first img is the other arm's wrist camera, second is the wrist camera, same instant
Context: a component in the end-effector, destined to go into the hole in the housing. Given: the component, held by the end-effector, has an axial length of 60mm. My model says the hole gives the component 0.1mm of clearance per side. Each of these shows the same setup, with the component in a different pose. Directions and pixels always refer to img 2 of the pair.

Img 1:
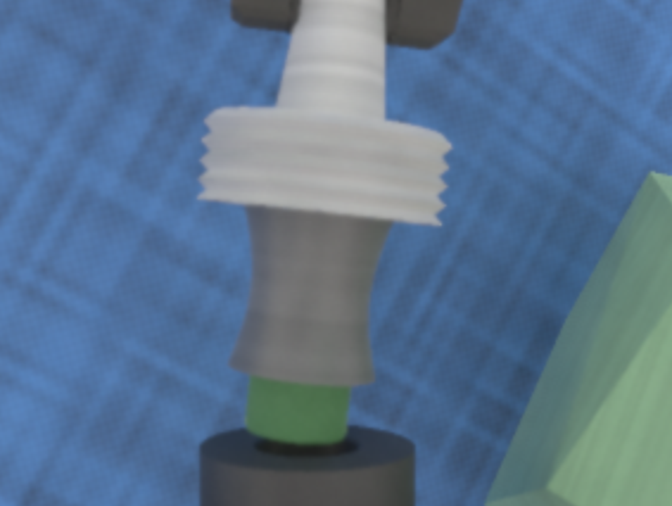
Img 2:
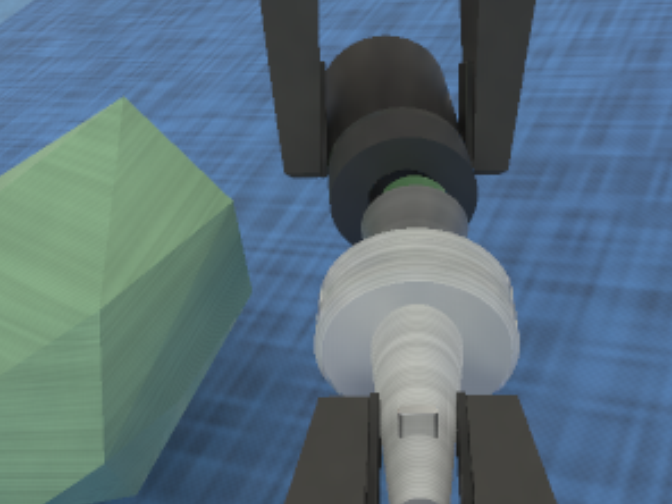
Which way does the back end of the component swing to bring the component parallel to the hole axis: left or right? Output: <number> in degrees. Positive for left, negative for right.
-6
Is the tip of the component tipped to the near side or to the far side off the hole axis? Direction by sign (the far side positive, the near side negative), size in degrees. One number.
1
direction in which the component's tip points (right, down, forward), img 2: [0.01, -0.55, 0.83]

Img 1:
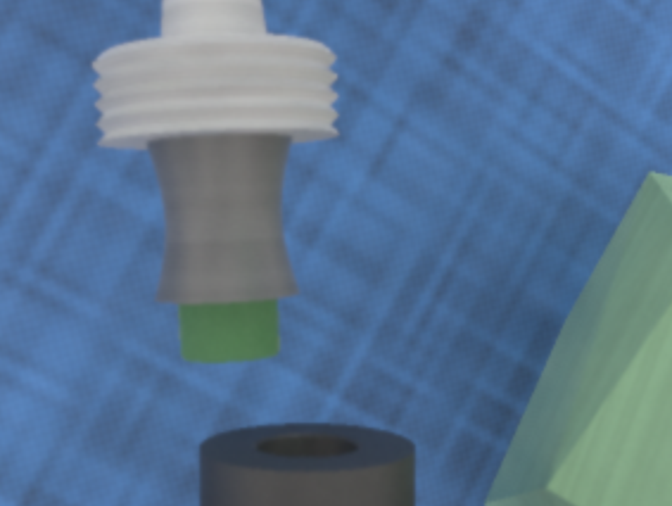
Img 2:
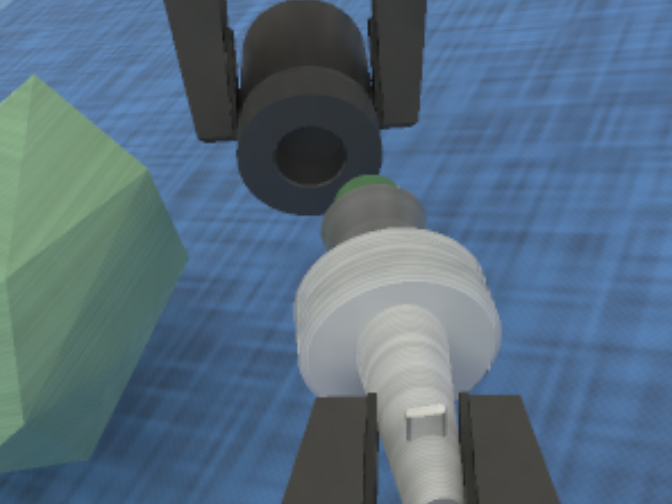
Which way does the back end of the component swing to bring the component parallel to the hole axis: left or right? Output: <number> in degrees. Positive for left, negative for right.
3
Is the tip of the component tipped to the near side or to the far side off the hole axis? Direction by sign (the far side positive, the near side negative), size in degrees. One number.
0
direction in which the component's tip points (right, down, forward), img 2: [-0.15, -0.56, 0.82]

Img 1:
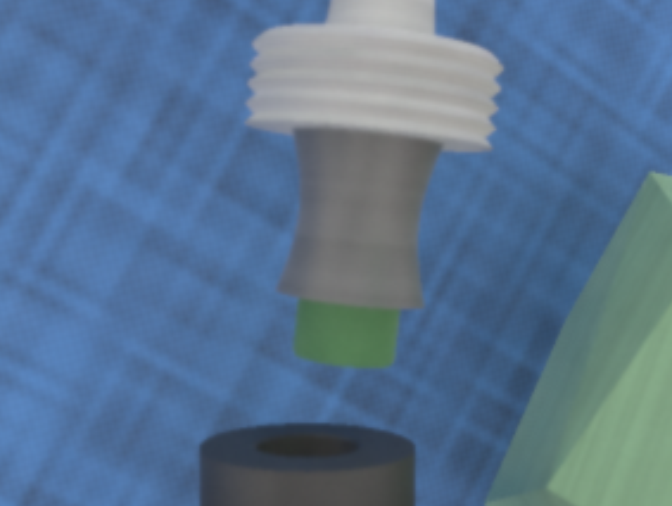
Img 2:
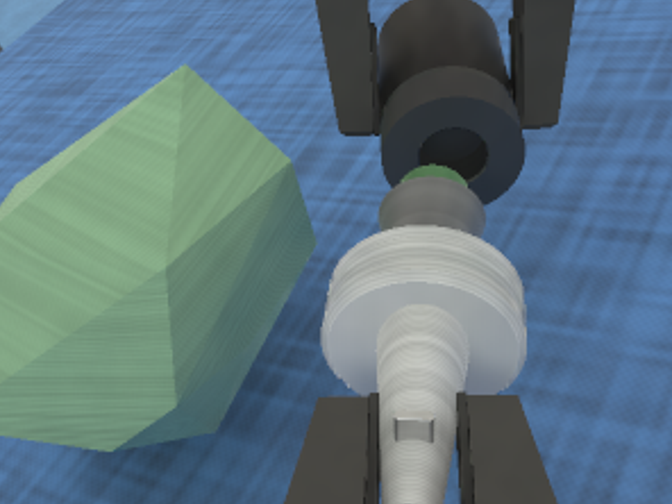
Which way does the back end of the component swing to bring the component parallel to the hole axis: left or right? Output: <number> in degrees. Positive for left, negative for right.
-6
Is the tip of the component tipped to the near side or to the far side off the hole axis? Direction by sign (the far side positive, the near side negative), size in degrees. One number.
1
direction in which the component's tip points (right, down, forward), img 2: [0.08, -0.59, 0.80]
